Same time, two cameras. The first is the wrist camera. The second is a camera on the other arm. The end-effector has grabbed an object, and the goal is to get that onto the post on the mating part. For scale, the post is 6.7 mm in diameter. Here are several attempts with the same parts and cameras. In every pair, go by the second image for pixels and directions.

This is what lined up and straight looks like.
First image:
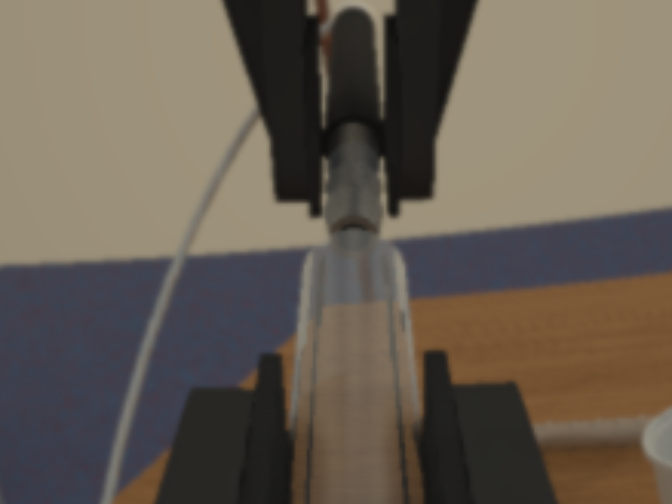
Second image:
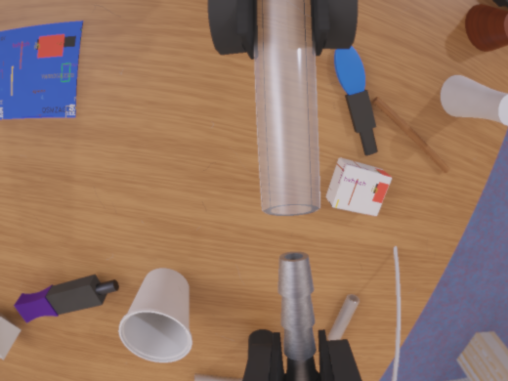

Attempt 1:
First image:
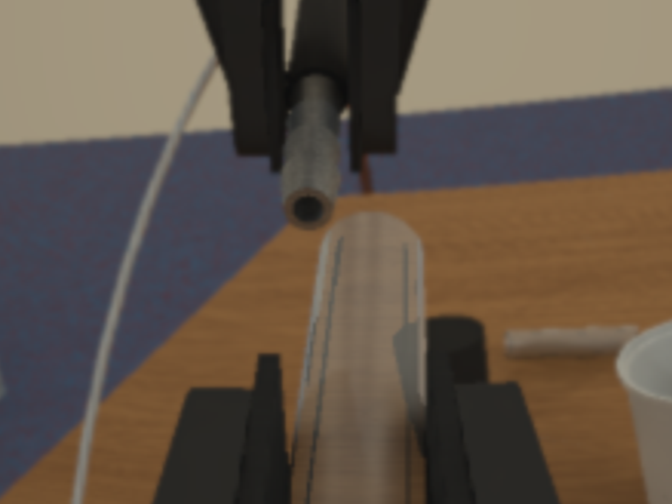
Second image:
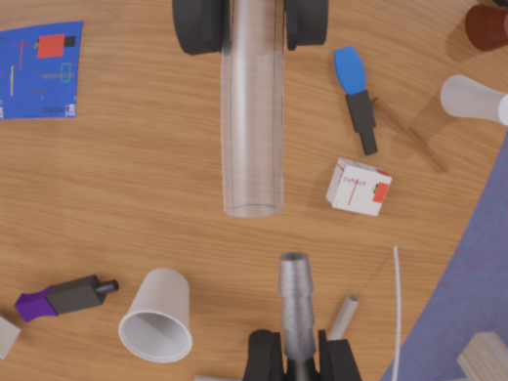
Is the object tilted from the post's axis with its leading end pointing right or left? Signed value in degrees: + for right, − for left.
-3
